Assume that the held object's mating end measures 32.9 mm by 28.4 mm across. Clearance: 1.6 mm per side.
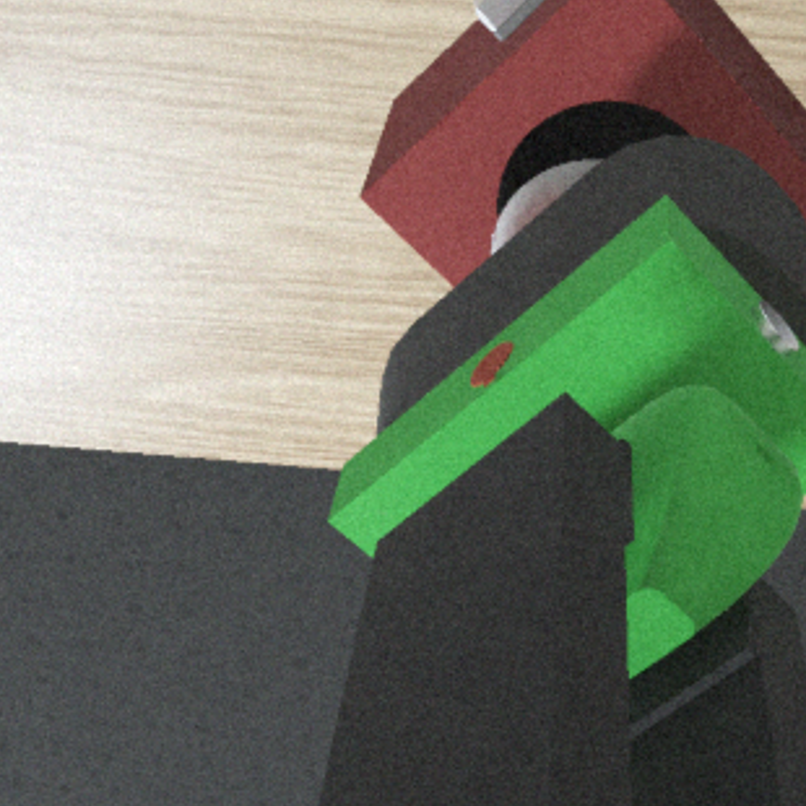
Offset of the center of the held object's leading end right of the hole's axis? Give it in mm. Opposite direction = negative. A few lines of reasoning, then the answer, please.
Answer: Tip at [595, 255], hole at [608, 210]
Gap along the axis ≈ 11.0 mm
Pushed straight in, it lands at [595, 224]
Its miss has a component of 13.1 px left
Scale that way ≈ 7.04 px/mm
Offset = 13.1 / 7.04 = 1.9 mm
Final answer: -1.9

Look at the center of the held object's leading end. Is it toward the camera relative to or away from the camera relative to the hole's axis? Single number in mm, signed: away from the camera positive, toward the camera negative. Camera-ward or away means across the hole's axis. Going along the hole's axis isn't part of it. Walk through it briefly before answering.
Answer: Tip at [595, 255], hole at [608, 210]
Gap along the axis ≈ 11.0 mm
Pushed straight in, it lands at [595, 224]
Its miss has a component of 13.8 px away from the camera
Scale that way ≈ 6.62 px/mm
Offset = 13.8 / 6.62 = 2.1 mm
Final answer: +2.1
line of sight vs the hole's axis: 22°
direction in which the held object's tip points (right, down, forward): [-0.01, -0.55, 0.83]
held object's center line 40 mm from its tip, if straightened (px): [596, 402]
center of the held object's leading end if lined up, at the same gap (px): [609, 241]
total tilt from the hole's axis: 0°
